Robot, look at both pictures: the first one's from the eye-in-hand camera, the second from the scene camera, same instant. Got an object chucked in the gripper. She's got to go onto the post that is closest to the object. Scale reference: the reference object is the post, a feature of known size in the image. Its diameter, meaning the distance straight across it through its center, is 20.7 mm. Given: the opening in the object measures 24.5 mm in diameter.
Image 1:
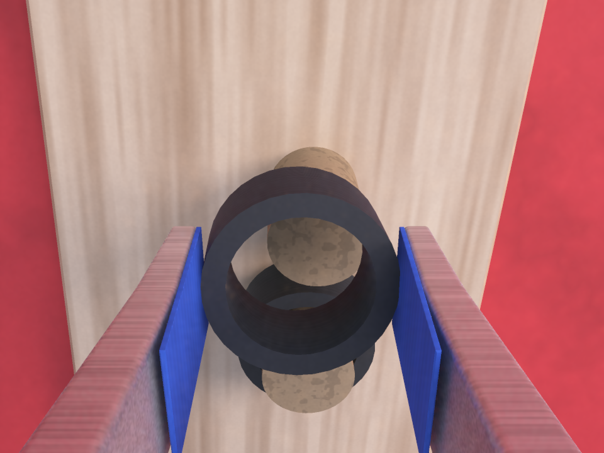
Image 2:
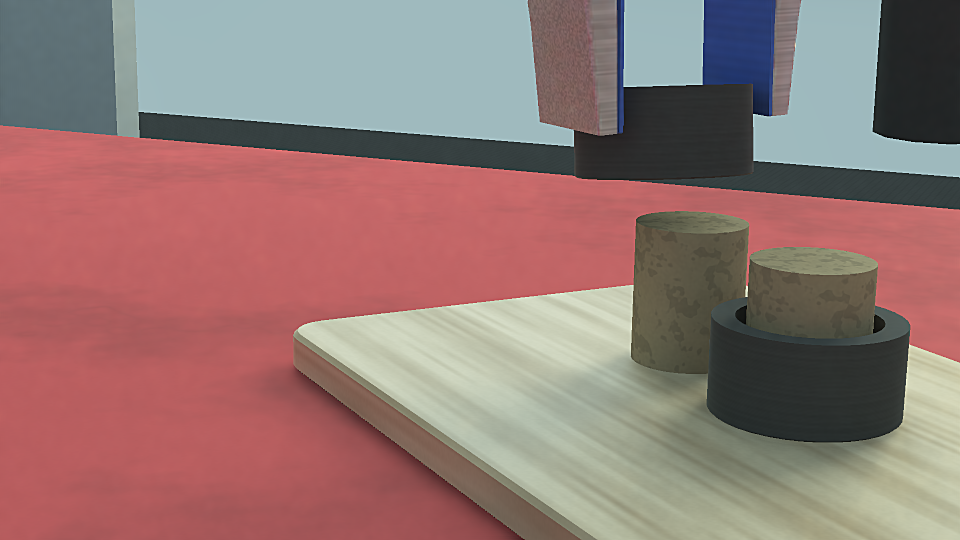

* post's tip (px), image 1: [319, 242]
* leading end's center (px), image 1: [296, 251]
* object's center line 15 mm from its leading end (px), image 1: [301, 286]
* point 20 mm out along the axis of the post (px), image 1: [326, 298]
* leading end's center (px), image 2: [663, 175]
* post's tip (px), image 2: [692, 221]
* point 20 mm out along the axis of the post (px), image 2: [697, 113]
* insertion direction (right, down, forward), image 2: [-0.01, 0.97, 0.23]
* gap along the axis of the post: 9 mm
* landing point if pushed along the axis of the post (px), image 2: [661, 221]
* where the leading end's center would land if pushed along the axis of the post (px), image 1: [295, 229]
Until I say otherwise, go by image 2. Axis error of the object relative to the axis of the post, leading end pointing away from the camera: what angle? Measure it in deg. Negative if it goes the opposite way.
-7
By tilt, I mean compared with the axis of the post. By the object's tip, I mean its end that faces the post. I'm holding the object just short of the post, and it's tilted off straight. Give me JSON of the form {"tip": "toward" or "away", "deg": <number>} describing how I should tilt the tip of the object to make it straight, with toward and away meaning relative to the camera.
{"tip": "away", "deg": 7}
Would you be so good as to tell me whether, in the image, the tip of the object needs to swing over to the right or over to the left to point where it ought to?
It needs to swing 3° over to the left.
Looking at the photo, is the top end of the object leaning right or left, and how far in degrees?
Left, 3°
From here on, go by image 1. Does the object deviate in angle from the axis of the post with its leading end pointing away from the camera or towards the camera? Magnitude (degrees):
away, 7°
